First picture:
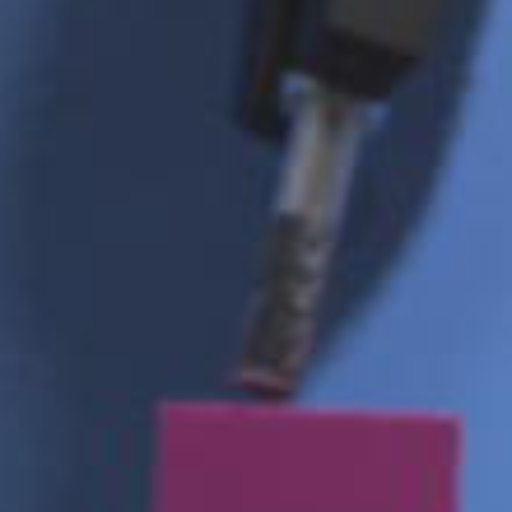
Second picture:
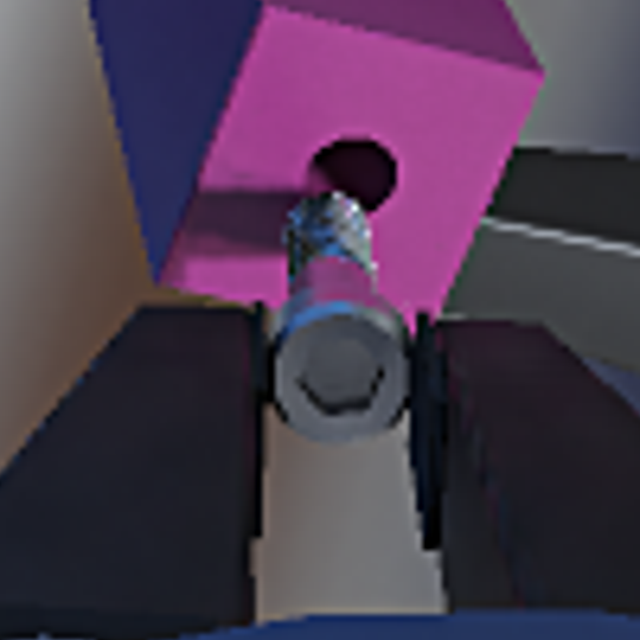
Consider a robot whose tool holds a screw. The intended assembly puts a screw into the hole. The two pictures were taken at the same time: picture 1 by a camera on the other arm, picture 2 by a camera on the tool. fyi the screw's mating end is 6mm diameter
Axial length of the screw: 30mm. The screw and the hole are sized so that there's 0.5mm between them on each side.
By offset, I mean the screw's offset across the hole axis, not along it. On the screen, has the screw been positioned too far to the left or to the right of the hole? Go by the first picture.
It has been positioned too far to the left.
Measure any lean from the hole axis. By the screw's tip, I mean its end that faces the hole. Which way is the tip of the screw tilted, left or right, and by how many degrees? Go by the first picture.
Left, 11 degrees
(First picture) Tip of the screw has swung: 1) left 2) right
1
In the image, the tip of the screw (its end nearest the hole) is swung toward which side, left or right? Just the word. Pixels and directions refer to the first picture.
left
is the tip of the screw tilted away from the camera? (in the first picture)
no
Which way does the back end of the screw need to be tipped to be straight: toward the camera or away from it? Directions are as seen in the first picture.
The back end needs to be tipped toward the camera.
